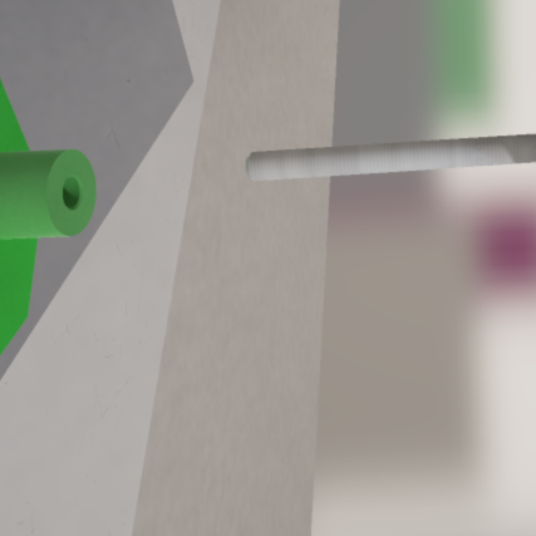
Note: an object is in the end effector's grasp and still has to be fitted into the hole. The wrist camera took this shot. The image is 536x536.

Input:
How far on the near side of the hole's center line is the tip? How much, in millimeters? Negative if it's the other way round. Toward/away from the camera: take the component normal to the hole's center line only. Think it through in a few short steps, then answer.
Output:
Tip at [248, 166], hole at [73, 192]
Gap along the axis ≈ 28.7 mm
Pushed straight in, it lands at [74, 173]
Its miss has a component of 1.1 px to the far side
Scale that way ≈ 3.47 px/mm
Offset = 1.1 / 3.47 = 0.3 mm
So: -0.3

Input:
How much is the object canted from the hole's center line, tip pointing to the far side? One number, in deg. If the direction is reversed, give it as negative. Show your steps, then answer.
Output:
If it were straight, the object would be seen about 73° from end-on
It's seen about 72° from end-on
Its back end leans 73 - 72 = 1° to the near side, so its tip points to the far side
So: 1

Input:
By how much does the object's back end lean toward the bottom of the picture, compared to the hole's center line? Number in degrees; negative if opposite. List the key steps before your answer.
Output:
Tip at [248, 166]
30 mm back along its center line: [426, 155]
If it were straight, that would be at [426, 159]
The difference has a component of 4.3 px toward the top of the picture
At about 5.93 px/mm, that's 4.3 / 5.93 = 0.7 mm
Its back end leans asin(0.7 / 30) = 1° that way, so its tip points toward the bottom of the picture
So: -1

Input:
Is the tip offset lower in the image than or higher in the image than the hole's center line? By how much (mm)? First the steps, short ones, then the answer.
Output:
Tip at [248, 166], hole at [73, 192]
Gap along the axis ≈ 28.7 mm
Pushed straight in, it lands at [74, 173]
Its miss has a component of 18.3 px toward the top of the picture
Scale that way ≈ 6.04 px/mm
Offset = 18.3 / 6.04 = 3.0 mm
So: 3.0 mm higher
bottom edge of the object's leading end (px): [248, 176]
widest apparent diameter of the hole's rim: 31 px
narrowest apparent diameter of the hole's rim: 18 px
